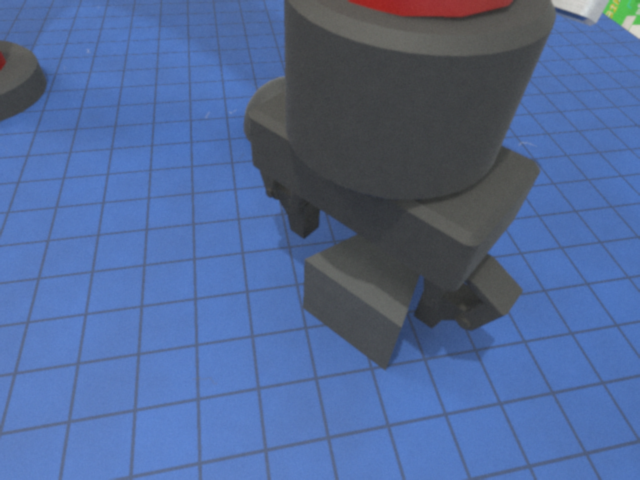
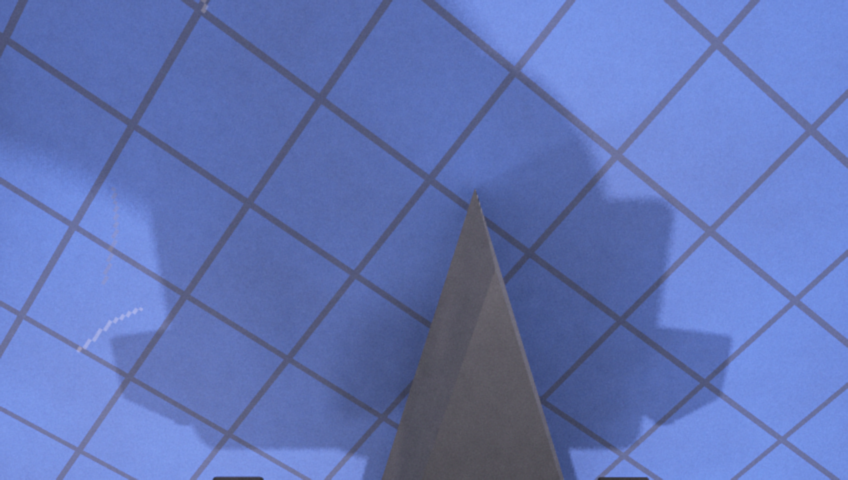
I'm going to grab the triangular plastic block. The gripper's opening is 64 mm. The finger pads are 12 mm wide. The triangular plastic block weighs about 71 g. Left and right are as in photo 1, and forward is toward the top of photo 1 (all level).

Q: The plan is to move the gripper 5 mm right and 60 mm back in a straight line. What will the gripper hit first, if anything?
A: The triangular plastic block
